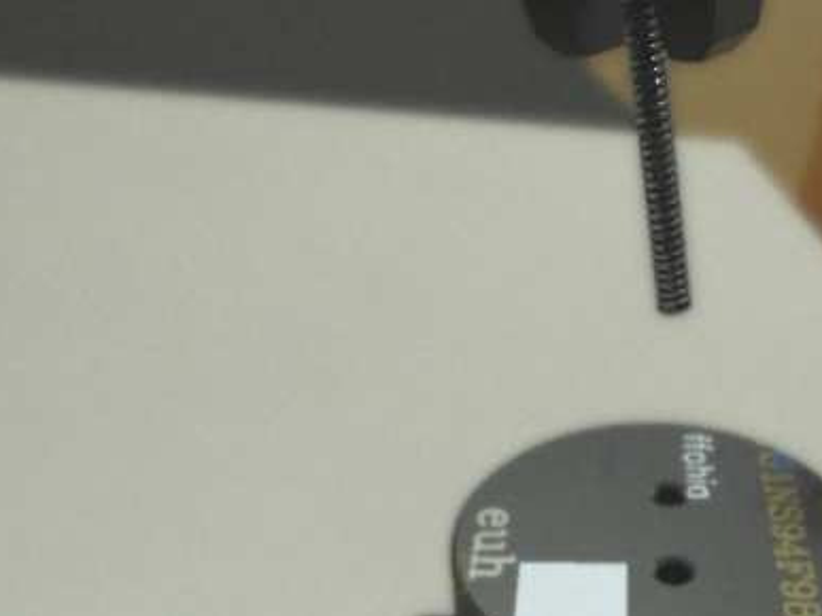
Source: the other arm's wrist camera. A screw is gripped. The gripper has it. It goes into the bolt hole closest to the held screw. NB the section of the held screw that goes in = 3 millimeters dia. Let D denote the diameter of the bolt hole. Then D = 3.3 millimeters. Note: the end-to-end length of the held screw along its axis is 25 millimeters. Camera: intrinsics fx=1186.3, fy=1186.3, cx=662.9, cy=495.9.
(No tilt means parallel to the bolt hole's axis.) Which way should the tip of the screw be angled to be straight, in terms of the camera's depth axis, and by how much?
Away from the camera, 6°
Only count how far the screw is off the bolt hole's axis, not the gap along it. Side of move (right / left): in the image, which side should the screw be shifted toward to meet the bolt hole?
Right
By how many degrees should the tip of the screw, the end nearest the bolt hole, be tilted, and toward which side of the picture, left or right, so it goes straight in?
9° to the left
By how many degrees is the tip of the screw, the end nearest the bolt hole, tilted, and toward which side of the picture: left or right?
9° to the right
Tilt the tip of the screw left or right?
Left
